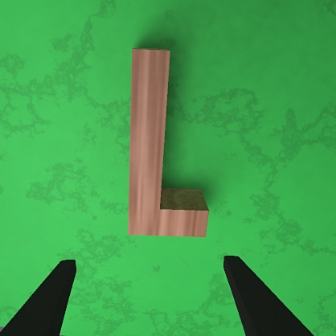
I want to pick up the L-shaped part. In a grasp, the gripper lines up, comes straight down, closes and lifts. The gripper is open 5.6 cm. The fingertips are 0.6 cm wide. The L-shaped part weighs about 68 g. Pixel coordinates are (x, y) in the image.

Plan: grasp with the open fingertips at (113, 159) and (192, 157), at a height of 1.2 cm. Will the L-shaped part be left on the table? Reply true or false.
false
